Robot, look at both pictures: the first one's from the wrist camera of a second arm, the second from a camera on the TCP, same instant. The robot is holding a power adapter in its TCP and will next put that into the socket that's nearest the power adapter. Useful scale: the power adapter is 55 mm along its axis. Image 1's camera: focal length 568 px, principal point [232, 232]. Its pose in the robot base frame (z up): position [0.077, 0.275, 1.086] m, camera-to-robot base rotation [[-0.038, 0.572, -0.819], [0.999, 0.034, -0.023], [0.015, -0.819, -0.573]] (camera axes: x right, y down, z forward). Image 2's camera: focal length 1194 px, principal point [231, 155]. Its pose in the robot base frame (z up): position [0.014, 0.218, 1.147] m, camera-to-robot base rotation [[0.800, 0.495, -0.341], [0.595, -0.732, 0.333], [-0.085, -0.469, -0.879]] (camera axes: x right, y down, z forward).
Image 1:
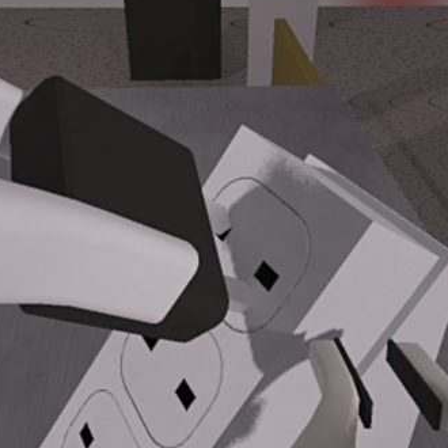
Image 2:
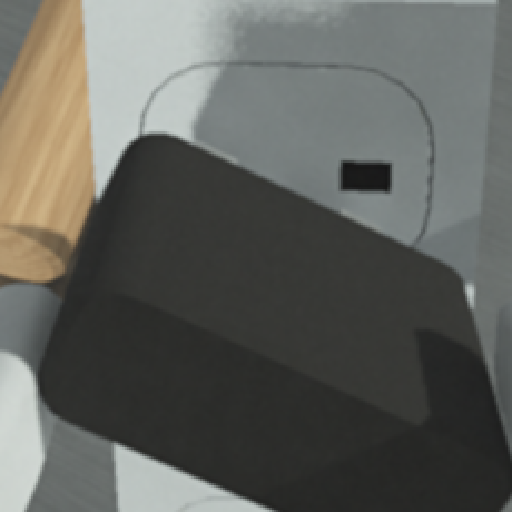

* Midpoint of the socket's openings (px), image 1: [242, 250]
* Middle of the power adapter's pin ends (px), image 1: [233, 258]
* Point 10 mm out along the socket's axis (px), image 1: [213, 239]
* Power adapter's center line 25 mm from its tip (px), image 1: [160, 230]
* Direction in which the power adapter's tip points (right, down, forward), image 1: [0.62, 0.27, 0.73]
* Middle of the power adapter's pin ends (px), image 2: [282, 194]
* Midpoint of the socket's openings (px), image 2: [284, 173]
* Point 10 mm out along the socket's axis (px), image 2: [278, 207]
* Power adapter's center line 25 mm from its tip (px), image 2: [280, 283]
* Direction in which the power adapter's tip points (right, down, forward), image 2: [0.05, -0.39, 0.92]
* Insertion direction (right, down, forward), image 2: [0.12, -0.42, 0.90]
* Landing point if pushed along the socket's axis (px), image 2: [282, 191]
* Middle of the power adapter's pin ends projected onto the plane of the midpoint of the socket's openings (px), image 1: [236, 259]

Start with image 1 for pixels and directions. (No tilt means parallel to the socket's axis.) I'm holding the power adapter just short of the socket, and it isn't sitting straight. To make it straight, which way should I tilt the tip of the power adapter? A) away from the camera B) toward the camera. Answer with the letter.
B

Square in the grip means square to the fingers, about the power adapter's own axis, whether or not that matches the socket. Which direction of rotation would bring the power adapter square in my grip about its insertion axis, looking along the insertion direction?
Counterclockwise

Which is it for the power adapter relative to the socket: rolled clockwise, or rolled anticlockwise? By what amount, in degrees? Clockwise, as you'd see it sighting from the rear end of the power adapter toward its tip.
27.0° clockwise

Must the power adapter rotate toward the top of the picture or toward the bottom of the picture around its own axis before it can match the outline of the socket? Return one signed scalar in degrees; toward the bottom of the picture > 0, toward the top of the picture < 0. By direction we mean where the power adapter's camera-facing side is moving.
-27.0
